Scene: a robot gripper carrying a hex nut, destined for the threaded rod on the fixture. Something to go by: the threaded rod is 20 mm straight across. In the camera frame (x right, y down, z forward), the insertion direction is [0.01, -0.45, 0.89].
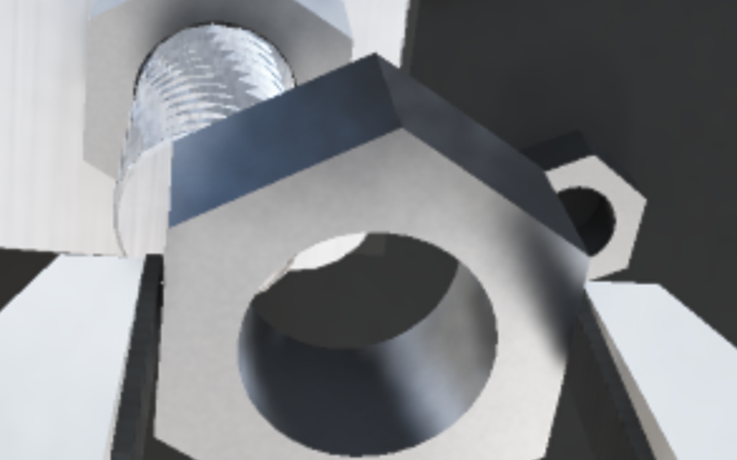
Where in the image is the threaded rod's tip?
(209,222)
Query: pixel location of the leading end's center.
(348,249)
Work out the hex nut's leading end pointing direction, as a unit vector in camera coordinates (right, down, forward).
[-0.01, -0.47, 0.88]
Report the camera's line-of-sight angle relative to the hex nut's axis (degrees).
28°
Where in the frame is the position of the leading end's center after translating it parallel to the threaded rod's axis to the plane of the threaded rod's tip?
(337,182)
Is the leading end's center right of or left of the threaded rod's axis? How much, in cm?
Right, 1.3 cm
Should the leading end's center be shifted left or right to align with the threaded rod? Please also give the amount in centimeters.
Left, 1.3 cm
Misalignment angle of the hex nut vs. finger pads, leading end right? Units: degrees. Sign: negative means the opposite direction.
-2
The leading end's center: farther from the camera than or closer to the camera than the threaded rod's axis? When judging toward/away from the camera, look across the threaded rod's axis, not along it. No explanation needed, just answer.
Closer
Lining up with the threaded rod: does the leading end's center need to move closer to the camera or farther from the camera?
Farther
